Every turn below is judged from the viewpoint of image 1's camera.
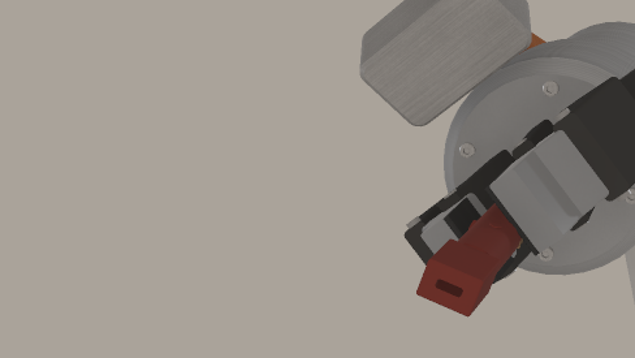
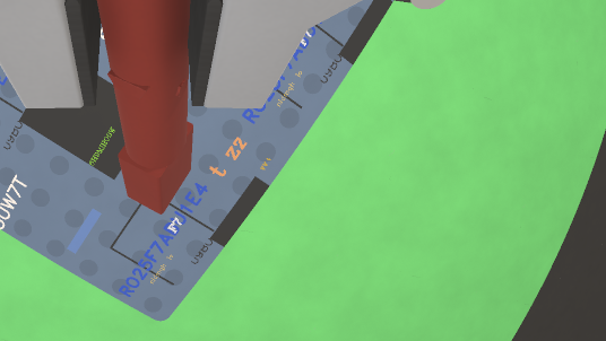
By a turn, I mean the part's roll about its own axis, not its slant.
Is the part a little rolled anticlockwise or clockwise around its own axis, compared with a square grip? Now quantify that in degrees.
anticlockwise, 32°
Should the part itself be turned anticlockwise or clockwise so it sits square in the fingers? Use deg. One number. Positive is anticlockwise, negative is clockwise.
-32
